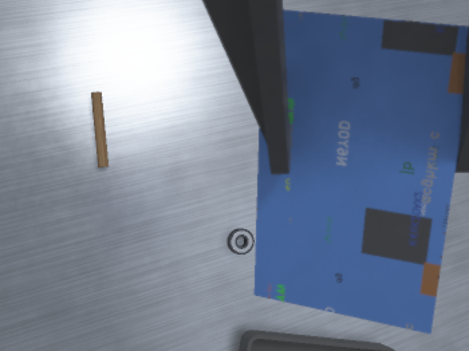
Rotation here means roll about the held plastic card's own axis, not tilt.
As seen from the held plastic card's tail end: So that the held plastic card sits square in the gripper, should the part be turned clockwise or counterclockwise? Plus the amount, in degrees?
Counterclockwise, 16.6°

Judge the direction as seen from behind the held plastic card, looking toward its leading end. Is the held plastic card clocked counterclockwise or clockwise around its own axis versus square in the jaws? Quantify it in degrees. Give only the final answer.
Clockwise, 16.6°

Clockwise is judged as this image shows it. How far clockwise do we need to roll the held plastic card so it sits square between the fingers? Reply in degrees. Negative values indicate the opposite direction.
-16.6
